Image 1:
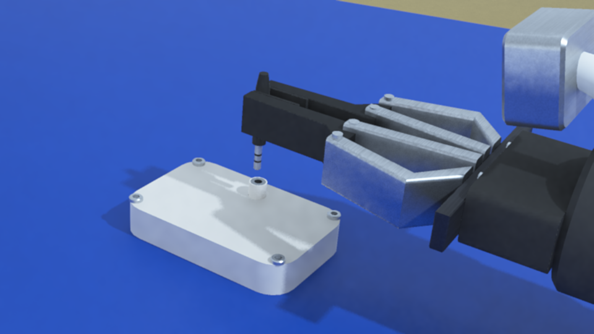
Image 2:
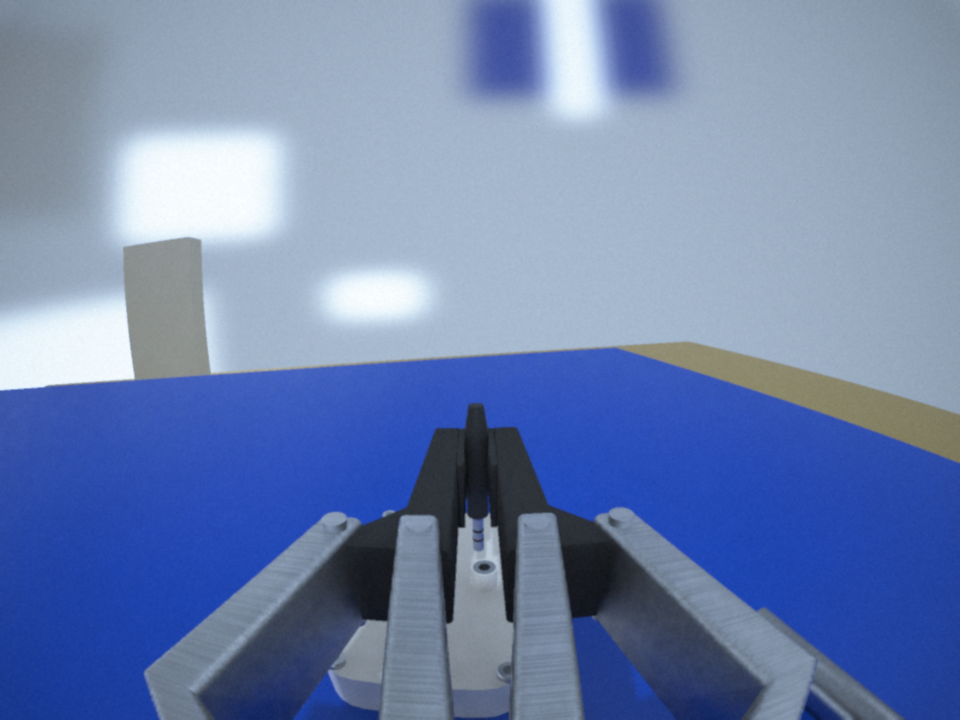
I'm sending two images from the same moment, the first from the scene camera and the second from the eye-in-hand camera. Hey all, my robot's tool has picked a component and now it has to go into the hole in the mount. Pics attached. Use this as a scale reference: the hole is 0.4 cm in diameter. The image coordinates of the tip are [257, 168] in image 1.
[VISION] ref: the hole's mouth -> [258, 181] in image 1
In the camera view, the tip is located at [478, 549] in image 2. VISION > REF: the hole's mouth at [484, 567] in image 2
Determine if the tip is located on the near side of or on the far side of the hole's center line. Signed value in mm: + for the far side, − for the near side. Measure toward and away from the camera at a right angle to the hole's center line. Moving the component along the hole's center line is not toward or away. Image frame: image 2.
0.1

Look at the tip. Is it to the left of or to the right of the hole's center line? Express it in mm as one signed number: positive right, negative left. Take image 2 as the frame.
-1.8

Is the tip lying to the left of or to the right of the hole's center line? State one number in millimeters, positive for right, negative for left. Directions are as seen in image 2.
-1.8

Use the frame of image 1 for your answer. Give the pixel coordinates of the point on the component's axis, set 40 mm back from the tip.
[262, 92]

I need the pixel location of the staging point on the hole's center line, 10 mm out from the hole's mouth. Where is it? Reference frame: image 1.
[259, 163]

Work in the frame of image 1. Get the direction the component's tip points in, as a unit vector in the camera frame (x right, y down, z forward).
[-0.08, 0.88, 0.47]

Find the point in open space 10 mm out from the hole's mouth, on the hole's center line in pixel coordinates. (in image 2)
[484, 543]

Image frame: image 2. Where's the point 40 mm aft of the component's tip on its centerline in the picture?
[476, 436]

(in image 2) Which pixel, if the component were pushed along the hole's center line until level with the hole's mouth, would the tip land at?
[478, 567]

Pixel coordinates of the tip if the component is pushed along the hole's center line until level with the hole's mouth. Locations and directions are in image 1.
[256, 182]
